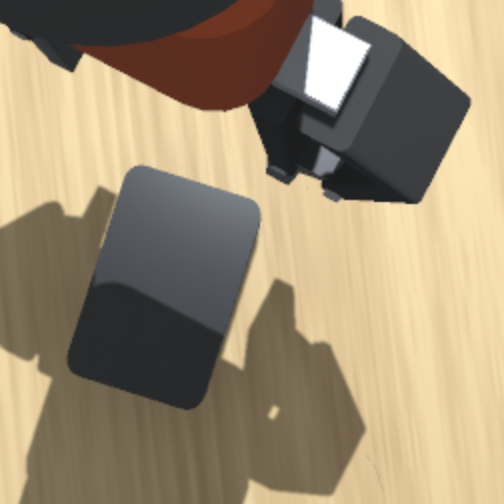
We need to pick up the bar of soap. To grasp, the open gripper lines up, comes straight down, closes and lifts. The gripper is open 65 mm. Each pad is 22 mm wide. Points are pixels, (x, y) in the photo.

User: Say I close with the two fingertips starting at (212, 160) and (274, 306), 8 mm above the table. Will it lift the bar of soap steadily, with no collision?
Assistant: No
